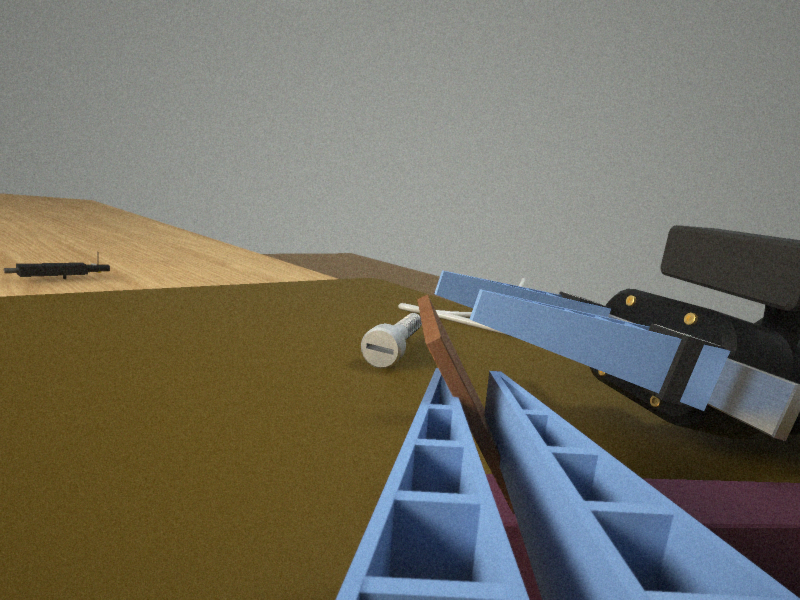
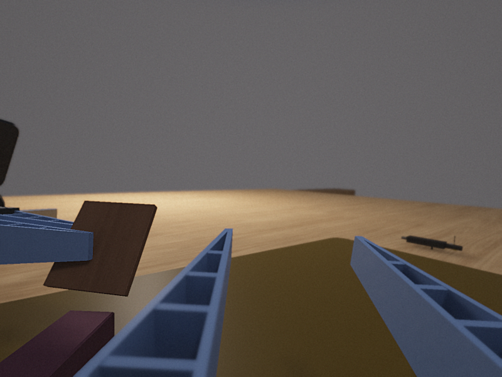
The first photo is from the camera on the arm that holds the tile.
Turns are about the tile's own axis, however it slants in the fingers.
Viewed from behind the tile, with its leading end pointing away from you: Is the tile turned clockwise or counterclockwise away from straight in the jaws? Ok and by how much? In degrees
counterclockwise, 30°
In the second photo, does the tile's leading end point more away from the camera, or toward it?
toward
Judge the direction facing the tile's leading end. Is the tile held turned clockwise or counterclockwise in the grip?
clockwise
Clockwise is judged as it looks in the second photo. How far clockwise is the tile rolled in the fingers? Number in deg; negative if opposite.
+30
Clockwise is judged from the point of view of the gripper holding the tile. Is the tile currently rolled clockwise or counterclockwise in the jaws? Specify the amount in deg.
counterclockwise, 30°
